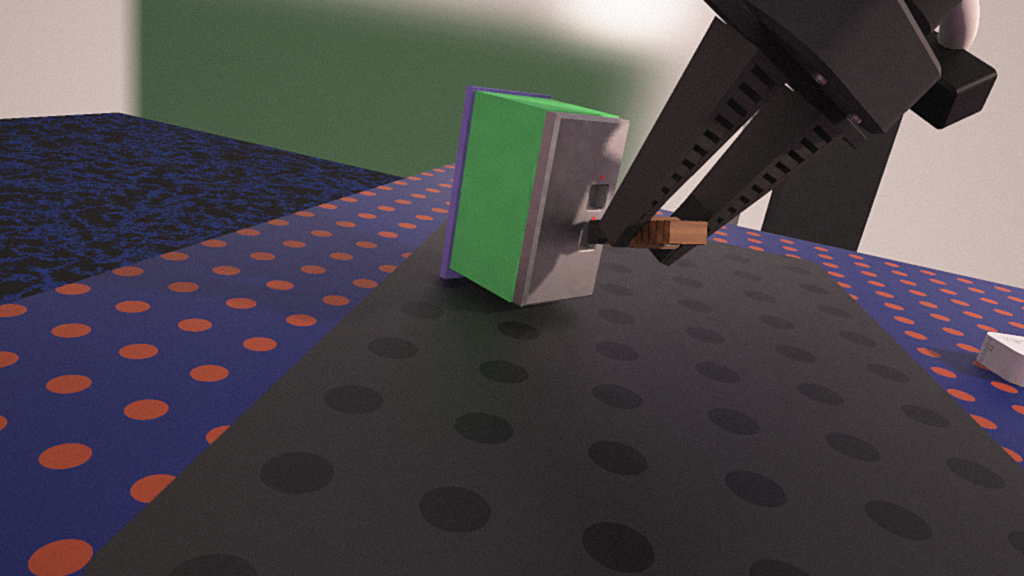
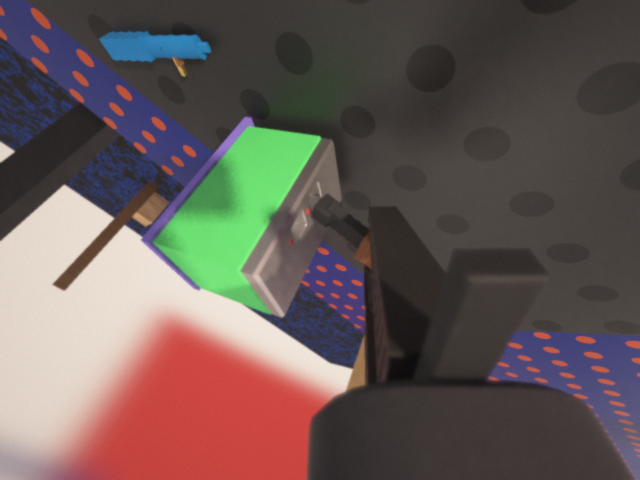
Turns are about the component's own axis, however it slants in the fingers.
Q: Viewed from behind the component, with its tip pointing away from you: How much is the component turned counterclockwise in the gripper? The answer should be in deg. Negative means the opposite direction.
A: 14
